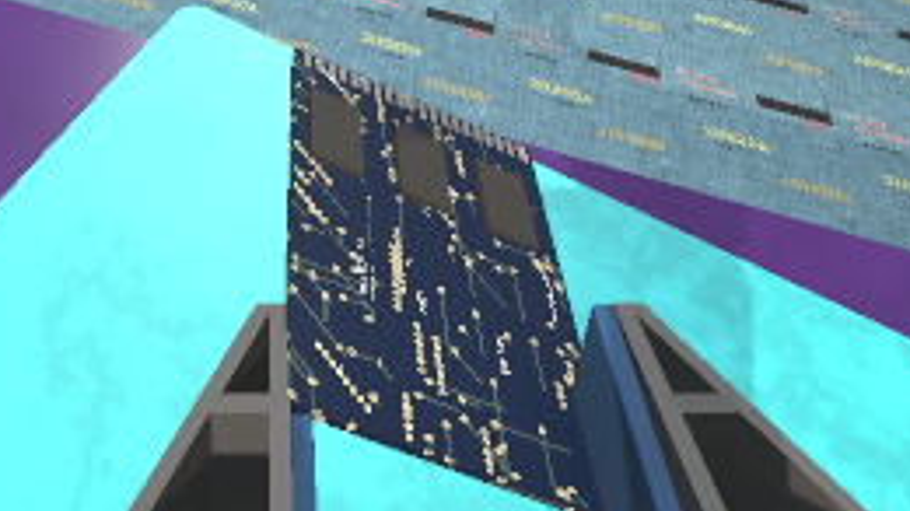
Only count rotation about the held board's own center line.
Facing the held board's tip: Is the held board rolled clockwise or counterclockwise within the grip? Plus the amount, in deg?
Counterclockwise, 27°
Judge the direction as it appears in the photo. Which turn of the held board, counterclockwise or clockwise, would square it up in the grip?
Counterclockwise
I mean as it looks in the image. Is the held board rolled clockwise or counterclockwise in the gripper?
Clockwise
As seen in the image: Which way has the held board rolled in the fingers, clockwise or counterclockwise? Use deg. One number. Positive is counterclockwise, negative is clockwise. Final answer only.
-27
